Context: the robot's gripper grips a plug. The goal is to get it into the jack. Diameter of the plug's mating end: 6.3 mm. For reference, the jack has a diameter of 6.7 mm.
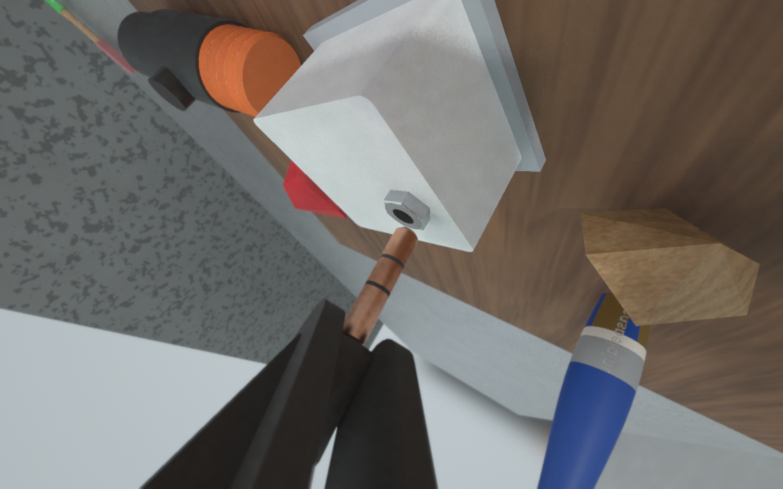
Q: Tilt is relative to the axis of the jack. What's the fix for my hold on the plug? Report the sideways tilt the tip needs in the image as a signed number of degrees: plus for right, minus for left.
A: 3°
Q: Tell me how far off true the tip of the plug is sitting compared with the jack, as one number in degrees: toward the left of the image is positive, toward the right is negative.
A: 3°
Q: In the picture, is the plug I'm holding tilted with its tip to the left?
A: Yes
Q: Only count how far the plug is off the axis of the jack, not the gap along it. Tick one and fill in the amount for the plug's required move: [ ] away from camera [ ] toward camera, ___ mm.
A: Away from camera, 5.2 mm
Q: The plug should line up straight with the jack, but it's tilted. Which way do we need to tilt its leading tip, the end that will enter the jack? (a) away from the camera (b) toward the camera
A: b
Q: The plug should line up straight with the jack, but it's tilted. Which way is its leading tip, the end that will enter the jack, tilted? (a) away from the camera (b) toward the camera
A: a
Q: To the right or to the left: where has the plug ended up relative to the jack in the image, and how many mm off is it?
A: To the right, 3.3 mm
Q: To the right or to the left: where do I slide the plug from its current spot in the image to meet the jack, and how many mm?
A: To the left, 3.3 mm
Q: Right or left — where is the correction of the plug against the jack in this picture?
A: Left
